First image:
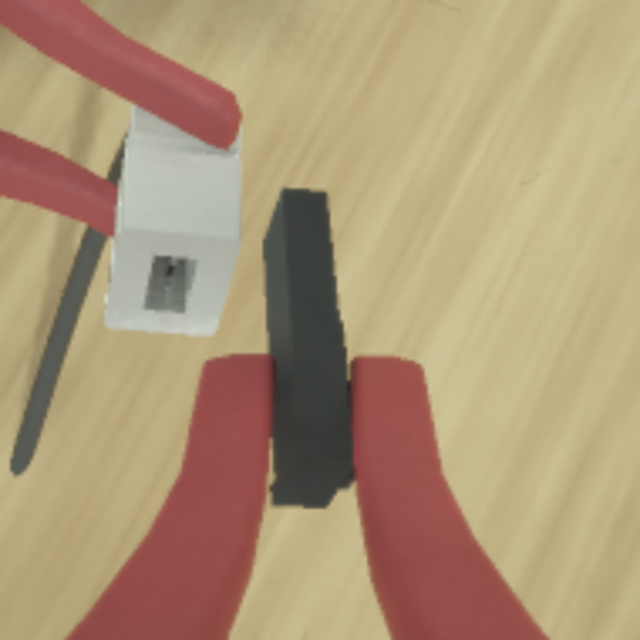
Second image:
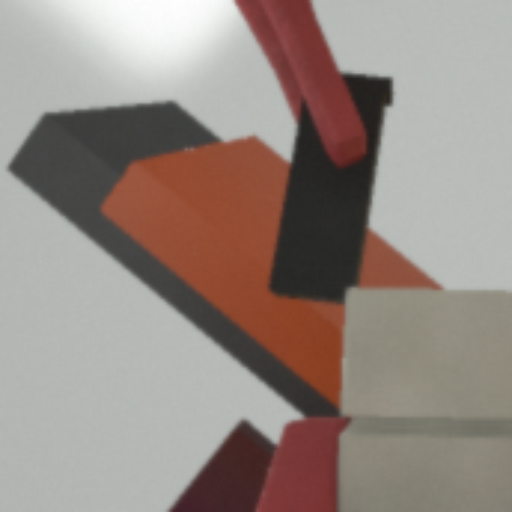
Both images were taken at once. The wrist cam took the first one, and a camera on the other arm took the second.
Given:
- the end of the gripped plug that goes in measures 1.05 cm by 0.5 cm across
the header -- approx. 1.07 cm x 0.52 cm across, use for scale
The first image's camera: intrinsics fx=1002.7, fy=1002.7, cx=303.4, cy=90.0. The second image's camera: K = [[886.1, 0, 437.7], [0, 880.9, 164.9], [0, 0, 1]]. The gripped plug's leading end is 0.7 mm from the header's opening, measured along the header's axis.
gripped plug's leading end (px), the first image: (293,215)
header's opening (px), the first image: (170,285)
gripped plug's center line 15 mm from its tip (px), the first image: (302,338)
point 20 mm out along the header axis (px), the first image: (161,440)
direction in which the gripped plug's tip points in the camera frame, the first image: [-0.07, -0.75, 0.66]
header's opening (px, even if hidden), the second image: (439,296)
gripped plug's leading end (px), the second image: (312,298)
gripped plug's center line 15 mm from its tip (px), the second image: (331,184)
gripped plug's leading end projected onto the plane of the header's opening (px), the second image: (312,304)
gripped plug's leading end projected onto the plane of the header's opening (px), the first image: (293,210)

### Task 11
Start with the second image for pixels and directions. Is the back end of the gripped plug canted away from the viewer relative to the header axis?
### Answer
yes

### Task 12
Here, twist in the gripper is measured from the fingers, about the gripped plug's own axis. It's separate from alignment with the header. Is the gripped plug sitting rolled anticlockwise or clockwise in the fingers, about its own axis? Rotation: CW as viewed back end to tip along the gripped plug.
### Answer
clockwise

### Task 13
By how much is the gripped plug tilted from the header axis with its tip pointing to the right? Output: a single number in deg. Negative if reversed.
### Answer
-6

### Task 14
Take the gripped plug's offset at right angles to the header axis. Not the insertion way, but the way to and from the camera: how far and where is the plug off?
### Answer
13 mm too far from the camera

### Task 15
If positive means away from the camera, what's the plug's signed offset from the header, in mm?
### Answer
+13 mm

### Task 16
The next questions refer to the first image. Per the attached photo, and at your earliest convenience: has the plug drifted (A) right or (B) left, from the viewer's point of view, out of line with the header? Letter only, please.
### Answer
A
